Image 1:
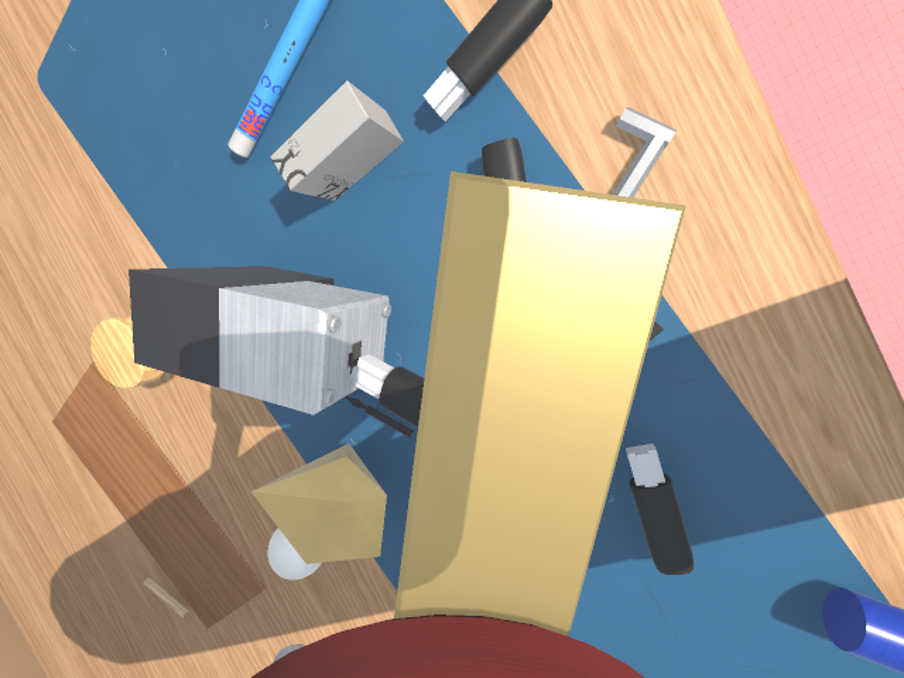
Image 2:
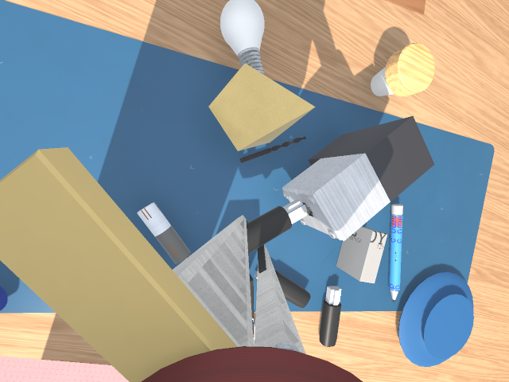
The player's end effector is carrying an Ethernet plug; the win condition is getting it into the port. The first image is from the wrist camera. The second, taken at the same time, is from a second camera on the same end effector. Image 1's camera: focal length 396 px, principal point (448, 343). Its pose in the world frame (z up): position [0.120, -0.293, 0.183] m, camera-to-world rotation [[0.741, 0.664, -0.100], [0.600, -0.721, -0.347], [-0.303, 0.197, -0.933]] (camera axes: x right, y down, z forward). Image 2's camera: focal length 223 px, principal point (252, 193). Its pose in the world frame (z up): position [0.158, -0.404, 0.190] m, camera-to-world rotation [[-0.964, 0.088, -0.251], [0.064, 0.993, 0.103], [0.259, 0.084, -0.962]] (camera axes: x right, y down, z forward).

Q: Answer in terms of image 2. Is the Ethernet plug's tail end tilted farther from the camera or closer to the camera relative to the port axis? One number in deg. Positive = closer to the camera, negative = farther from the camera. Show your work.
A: If it were straight, the Ethernet plug would be seen about 73° from end-on
It's seen about 61° from end-on
Its tail end leans 73 - 61 = 12° closer to the camera, so its tip points farther from the camera
So: 12
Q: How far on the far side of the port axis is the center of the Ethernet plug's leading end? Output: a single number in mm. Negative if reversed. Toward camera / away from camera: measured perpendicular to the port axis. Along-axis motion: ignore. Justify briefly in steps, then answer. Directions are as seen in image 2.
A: Image 2: tip at (301, 207), port at (307, 209)
Image 1: tip at (360, 368), port at (356, 357)
Let g be the gap along the axis, d the offset away from image 2's camera, and s the offset downward in image 2
s ≈ -3.5 mm
In image 2 it looks 1.8 mm out along the axis: 0.95 g + 0.31 d = 1.8
In image 1 it looks 4.1 mm across the axis (down is positive): -0.7 d - 0.72 s = 4.1
Solving: g = 2.6 mm, d = -2.3 mm
So: -2.3
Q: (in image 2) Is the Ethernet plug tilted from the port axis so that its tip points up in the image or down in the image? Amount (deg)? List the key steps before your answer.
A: Tip at (301, 207)
30 mm back along its center line: (266, 227)
If it were straight, that would be at (268, 233)
The difference has a component of 5.7 px up in the image
At about 1.52 px/mm, that's 5.7 / 1.52 = 3.8 mm
Its tail end leans asin(3.8 / 30) = 7° that way, so its tip points down in the image
So: down, 7°
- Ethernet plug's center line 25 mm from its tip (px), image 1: (412, 397)
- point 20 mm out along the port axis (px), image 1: (402, 368)
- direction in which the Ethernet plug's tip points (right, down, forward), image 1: [-0.85, -0.41, 0.33]
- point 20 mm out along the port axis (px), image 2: (285, 226)
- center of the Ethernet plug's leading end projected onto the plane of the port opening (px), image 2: (304, 204)
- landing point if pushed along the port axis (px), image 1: (354, 367)
